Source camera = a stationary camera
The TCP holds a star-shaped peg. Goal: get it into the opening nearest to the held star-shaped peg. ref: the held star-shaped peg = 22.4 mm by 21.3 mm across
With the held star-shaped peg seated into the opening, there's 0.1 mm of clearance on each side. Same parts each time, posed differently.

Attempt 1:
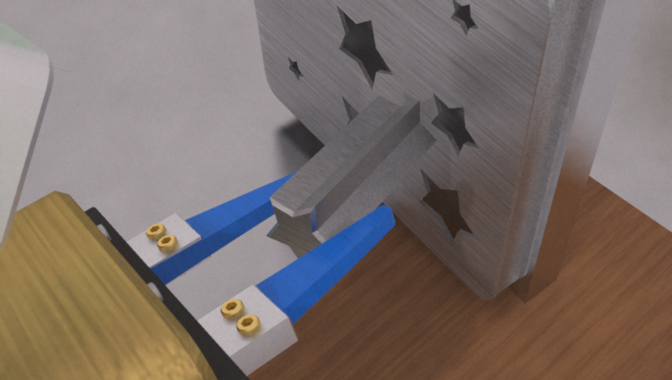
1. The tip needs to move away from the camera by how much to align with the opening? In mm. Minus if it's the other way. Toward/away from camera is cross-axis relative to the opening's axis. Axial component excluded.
-2.9
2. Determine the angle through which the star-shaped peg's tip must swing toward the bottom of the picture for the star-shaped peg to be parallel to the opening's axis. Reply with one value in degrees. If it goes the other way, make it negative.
9
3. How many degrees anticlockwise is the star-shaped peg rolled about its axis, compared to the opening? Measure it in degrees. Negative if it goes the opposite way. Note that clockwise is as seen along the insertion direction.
1
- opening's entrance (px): (452, 125)
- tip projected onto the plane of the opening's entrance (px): (434, 105)
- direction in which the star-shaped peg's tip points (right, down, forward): [0.50, -0.51, 0.70]

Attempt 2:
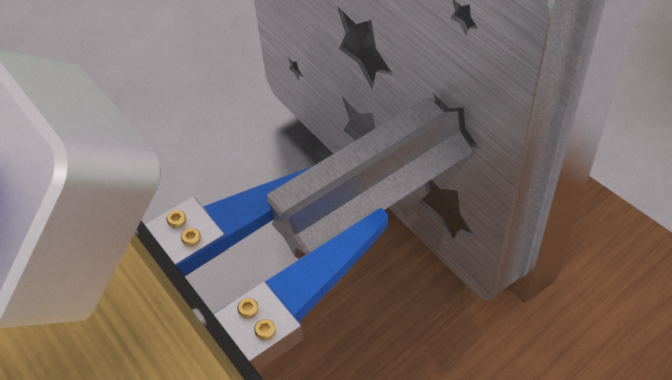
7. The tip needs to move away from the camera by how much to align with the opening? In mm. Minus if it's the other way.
0.0
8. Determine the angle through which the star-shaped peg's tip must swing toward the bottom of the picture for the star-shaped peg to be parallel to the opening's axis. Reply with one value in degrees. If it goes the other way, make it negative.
0
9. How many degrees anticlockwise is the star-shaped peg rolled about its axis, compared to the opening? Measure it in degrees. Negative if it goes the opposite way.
0
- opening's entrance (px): (452, 125)
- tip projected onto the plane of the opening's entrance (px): (452, 125)
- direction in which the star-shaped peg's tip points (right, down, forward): [0.80, -0.50, 0.34]

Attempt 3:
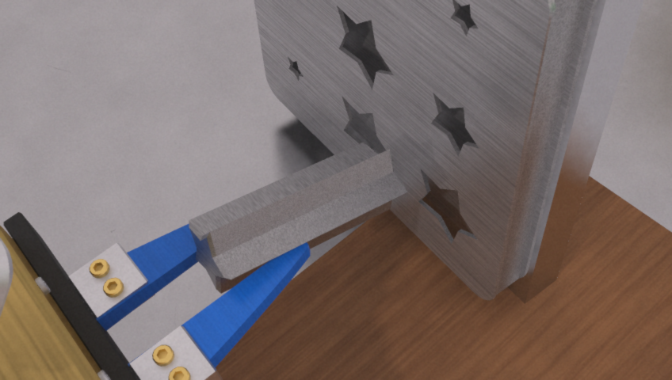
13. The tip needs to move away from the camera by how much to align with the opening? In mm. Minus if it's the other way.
-4.8
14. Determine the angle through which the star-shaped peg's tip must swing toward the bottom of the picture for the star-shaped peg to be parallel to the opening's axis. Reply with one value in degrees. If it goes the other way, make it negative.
-6
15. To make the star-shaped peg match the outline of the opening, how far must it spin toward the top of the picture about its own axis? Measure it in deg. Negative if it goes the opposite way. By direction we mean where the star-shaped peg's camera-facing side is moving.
-13
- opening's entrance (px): (452, 125)
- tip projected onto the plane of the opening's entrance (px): (448, 132)
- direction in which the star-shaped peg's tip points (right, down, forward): [0.81, -0.38, 0.44]

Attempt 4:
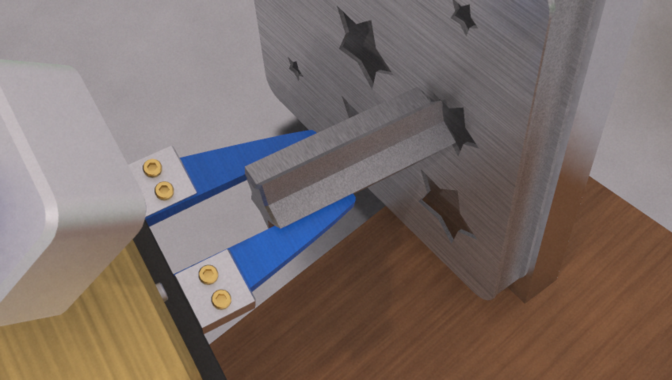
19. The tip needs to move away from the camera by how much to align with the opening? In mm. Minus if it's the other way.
-2.8
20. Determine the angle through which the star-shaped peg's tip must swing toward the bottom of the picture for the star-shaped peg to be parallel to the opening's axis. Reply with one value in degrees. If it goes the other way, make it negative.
-6
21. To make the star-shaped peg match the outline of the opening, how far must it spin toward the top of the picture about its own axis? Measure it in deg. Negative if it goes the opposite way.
-4
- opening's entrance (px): (452, 125)
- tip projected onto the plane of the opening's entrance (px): (441, 116)
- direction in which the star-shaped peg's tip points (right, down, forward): [0.87, -0.42, 0.26]

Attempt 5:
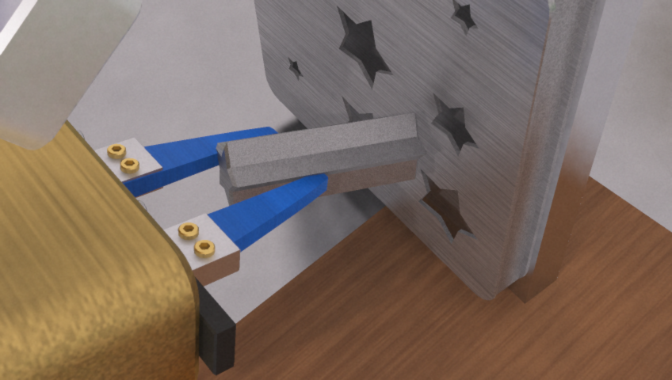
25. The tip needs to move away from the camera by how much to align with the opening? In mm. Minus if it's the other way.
-12.9
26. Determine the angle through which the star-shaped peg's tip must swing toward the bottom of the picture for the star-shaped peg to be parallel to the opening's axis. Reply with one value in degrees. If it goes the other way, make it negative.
-20
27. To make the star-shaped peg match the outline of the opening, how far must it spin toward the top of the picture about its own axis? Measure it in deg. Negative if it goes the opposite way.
-27
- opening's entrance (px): (452, 125)
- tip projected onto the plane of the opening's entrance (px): (432, 130)
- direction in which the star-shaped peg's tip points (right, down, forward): [0.93, -0.17, 0.33]

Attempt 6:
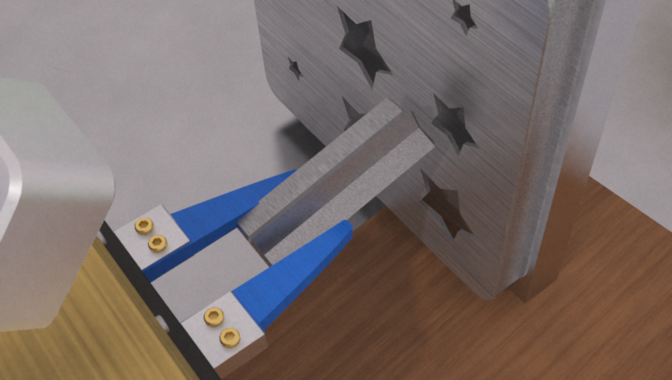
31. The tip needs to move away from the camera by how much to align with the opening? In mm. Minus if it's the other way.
-3.3
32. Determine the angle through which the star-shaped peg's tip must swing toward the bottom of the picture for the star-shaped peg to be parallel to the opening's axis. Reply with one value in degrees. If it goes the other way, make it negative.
7
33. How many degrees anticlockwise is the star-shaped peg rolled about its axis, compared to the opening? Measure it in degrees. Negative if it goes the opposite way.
7
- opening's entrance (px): (452, 125)
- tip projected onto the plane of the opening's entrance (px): (436, 110)
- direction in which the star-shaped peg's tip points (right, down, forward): [0.77, -0.63, 0.14]

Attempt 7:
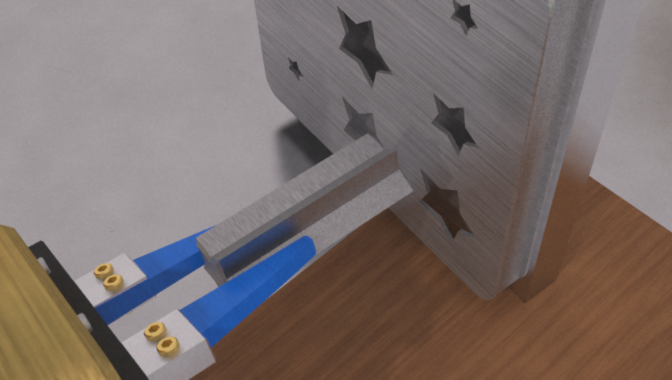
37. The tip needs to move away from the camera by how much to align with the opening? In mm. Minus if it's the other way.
0.0
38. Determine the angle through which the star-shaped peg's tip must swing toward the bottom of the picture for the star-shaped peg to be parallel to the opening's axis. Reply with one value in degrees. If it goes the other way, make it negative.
0
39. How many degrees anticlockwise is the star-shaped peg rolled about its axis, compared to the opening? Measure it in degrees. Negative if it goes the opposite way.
0
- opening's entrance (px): (452, 125)
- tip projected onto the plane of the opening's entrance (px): (452, 125)
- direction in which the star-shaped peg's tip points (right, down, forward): [0.80, -0.50, 0.34]

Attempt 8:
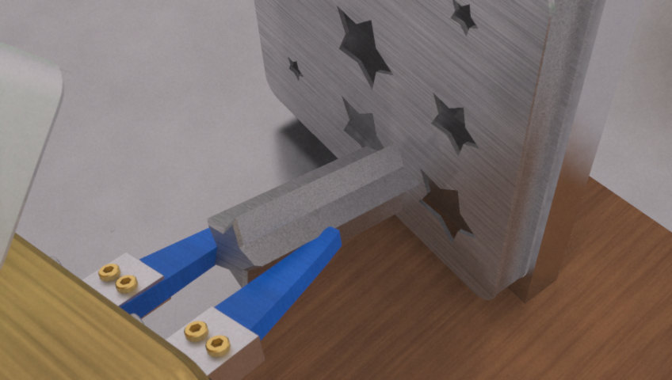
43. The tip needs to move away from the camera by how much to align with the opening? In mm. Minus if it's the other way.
-0.6
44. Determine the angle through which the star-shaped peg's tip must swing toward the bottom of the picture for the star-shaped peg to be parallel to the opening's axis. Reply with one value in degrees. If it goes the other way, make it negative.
-5
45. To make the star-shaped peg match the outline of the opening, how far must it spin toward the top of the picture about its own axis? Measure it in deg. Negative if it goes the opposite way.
-23
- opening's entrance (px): (452, 125)
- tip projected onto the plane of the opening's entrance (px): (456, 132)
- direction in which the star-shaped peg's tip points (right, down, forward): [0.71, -0.34, 0.61]
